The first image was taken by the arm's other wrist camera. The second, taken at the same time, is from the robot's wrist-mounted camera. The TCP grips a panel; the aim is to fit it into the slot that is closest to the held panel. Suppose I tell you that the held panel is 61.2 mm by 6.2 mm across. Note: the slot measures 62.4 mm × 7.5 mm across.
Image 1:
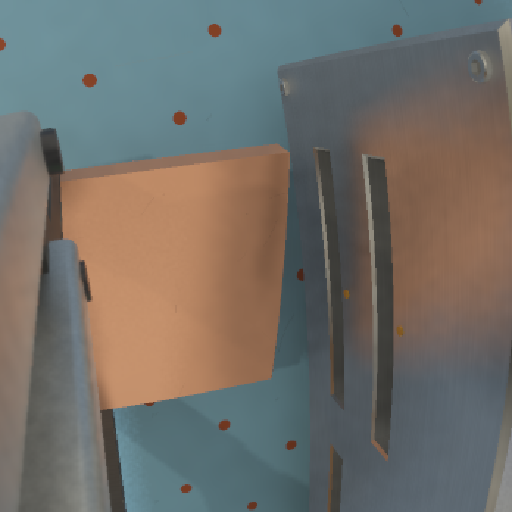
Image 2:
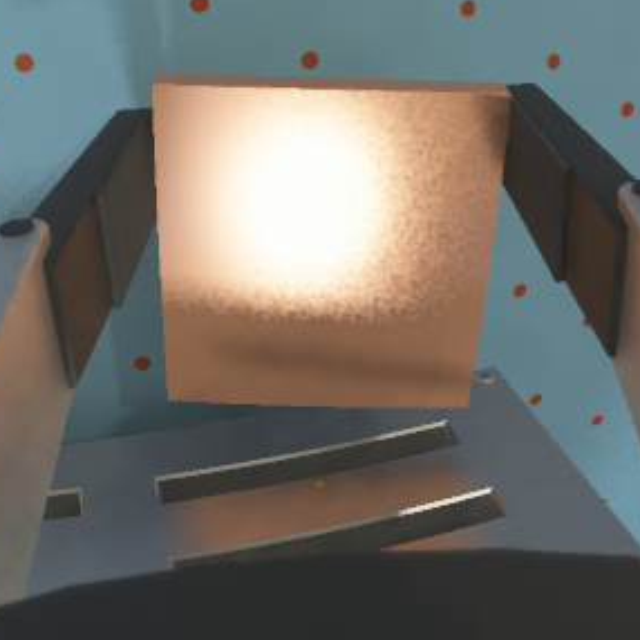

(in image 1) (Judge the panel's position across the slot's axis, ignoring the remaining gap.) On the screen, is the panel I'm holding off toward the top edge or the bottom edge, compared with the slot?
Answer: top

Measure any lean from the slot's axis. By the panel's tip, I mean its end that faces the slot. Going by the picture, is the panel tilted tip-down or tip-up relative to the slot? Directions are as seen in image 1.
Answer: tip-down

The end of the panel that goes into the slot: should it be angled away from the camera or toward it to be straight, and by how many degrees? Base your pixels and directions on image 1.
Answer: Toward the camera, 5°

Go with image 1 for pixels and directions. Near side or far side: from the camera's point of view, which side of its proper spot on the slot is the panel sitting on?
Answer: Far side

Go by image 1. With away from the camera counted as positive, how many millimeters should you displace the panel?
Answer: -4.9 mm

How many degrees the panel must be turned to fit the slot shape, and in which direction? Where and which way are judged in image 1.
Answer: 15° counterclockwise
